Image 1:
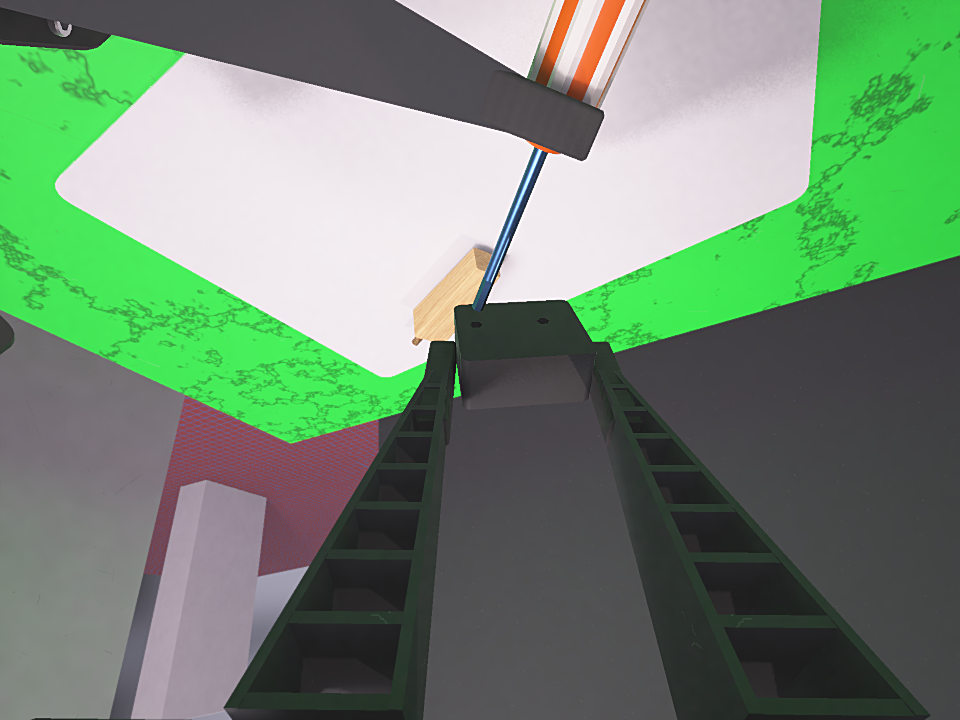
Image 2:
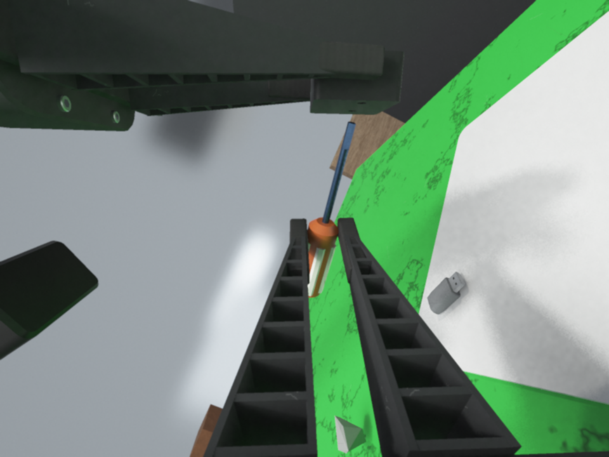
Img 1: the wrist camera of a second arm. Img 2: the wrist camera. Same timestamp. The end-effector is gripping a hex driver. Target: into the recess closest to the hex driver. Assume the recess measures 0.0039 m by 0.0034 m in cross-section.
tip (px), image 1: [477, 308]
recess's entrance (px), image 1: [475, 324]
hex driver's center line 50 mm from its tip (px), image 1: [554, 118]
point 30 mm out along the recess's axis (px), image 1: [475, 220]
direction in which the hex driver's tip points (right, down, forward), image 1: [-0.32, 0.71, 0.63]
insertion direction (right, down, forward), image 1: [0.00, 0.83, 0.56]
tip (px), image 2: [352, 122]
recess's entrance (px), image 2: [361, 103]
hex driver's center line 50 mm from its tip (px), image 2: [322, 232]
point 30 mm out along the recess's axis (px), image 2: [356, 183]
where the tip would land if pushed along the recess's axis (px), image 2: [353, 102]
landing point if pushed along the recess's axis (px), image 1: [477, 330]

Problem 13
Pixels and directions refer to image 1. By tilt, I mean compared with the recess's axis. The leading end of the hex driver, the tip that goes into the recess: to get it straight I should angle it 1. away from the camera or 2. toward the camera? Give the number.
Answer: 2

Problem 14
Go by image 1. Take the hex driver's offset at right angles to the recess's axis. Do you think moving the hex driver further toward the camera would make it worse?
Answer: Yes

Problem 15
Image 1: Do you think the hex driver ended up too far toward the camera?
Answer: Yes

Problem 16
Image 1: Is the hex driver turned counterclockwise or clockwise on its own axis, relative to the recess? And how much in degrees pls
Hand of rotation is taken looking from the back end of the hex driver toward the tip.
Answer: Can't tell exactly from this view: somewhere between 14° clockwise and 15° counterclockwise. I'd look again from closer, or from another side.

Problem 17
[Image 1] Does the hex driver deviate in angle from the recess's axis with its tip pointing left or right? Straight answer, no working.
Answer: left
